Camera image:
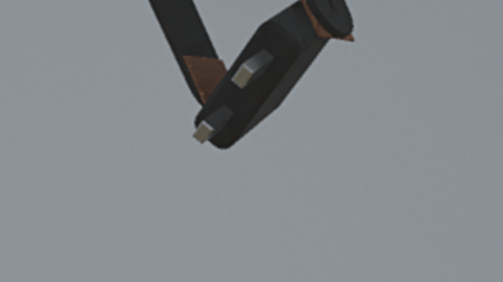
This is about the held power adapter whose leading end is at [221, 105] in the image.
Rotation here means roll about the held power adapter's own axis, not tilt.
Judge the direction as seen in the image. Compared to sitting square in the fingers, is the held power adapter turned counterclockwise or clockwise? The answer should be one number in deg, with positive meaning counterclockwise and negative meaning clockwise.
19
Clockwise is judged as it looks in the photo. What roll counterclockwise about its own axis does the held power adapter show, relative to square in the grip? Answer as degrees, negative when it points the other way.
19
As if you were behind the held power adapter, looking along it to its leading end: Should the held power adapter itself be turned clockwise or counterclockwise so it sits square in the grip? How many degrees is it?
counterclockwise, 19°
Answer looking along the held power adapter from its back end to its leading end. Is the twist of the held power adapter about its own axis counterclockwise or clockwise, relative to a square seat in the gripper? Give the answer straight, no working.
clockwise
